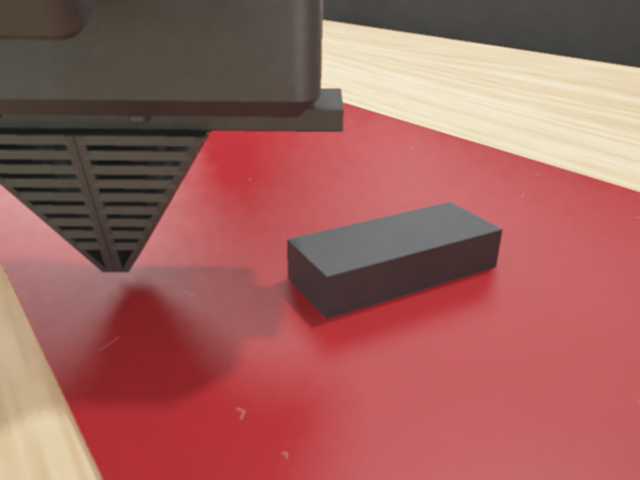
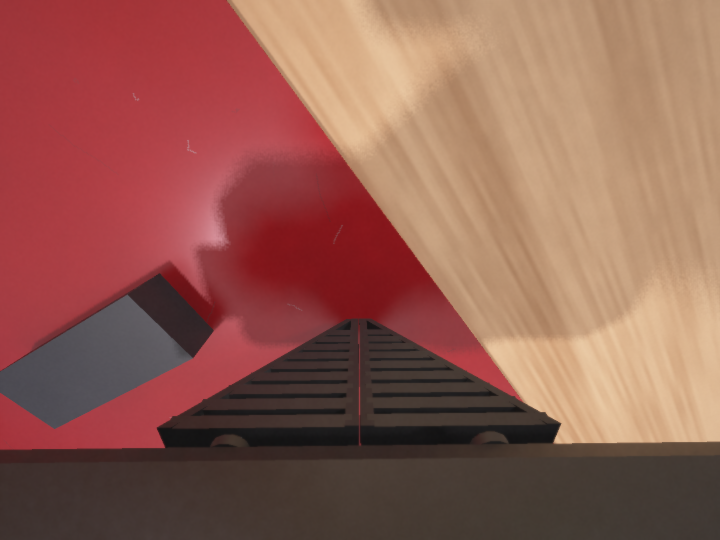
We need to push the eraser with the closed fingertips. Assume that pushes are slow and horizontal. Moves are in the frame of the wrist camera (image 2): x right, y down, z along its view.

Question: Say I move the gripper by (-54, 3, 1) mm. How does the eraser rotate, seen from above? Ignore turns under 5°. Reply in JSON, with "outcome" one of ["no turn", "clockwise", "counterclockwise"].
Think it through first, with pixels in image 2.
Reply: The push goes from (359, 338) to (186, 348).
In image 2, it goes mostly left.
The center of mass is at (104, 354).
The push's line passes through the center of mass.
Pushing left, through the center of mass, slides it with almost no turn.
Answer: {"outcome": "no turn"}

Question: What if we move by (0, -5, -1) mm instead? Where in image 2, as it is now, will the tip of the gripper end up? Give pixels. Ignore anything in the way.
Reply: (359, 322)

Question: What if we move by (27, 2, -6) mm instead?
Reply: (452, 348)

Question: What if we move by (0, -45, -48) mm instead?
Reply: (357, 97)

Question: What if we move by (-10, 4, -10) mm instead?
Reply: (321, 363)
